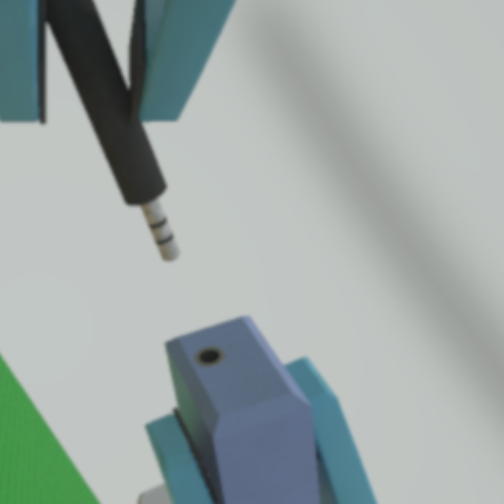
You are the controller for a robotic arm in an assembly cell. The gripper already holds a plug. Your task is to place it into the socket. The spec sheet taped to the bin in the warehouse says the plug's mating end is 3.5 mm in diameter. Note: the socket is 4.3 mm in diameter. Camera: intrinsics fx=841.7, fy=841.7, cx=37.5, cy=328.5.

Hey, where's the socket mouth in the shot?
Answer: [209, 356]
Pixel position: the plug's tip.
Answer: [172, 257]
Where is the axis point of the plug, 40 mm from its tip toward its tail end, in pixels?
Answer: [88, 56]
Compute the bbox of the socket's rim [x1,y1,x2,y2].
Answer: [198, 349, 220, 363]
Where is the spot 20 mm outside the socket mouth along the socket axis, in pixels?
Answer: [195, 276]
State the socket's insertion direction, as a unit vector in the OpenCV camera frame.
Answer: [0.25, 0.77, 0.59]
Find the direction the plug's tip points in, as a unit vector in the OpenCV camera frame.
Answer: [0.41, 0.76, 0.51]
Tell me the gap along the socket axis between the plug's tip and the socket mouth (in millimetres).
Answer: 25.0 mm
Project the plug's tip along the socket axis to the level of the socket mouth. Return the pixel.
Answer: [191, 359]
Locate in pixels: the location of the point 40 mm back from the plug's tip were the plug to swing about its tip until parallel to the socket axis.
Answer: [132, 46]
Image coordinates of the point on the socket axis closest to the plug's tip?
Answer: [191, 254]
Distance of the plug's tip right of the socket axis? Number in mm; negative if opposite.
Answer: -3.6
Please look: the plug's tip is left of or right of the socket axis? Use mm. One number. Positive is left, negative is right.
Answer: 3.6
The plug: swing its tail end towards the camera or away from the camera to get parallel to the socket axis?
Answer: Towards
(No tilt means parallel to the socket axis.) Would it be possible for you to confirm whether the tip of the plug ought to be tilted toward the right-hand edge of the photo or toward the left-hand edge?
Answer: It ought to be tilted toward the left-hand edge.
